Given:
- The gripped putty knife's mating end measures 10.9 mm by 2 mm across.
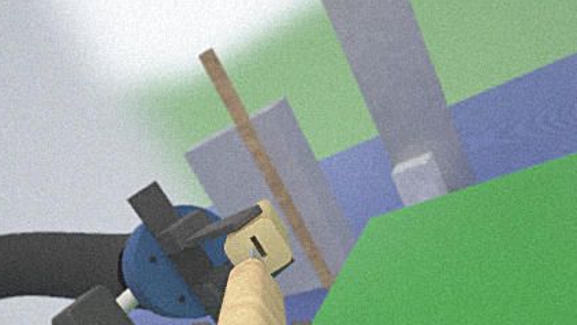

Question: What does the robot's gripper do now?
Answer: It's lined up and straight, so slide it straight in.
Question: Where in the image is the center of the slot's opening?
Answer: [258, 246]
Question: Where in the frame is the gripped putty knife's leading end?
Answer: [258, 253]
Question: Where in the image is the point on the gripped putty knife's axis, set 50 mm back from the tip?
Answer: [256, 282]
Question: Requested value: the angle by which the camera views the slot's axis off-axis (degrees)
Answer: 11.8 deg
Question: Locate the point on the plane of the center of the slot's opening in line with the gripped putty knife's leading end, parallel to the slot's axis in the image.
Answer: [258, 246]
